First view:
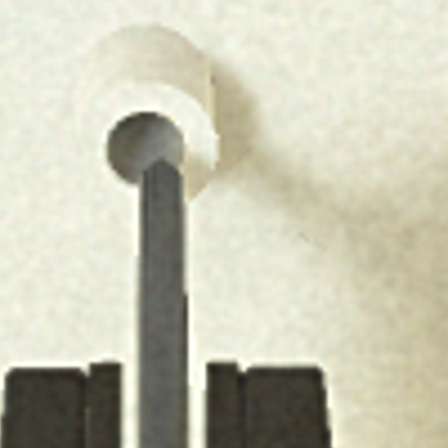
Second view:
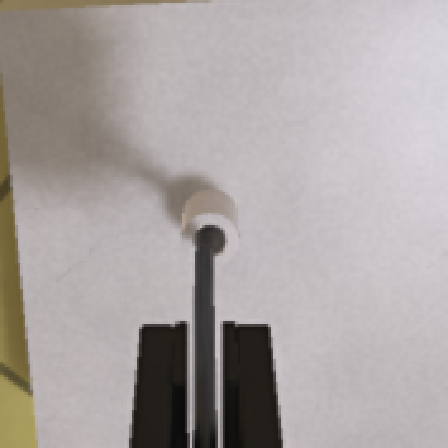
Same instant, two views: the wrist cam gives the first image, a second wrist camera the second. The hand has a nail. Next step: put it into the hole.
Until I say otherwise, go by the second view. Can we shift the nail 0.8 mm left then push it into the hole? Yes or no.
No. That move goes the wrong way. Move the nail 0.8 mm right. Then push it straight in.
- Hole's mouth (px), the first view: (146, 150)
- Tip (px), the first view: (161, 161)
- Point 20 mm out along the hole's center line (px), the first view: (150, 282)
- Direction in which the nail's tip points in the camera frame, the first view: [0.03, -0.46, 0.89]
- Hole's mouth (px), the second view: (209, 240)
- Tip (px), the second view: (203, 245)
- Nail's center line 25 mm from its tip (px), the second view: (204, 316)
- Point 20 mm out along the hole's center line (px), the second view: (209, 295)
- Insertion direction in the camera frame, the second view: [0.05, -0.46, 0.89]
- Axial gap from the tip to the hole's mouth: 1.8 mm
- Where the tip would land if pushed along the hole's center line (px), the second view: (203, 240)
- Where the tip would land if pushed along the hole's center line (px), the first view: (160, 150)
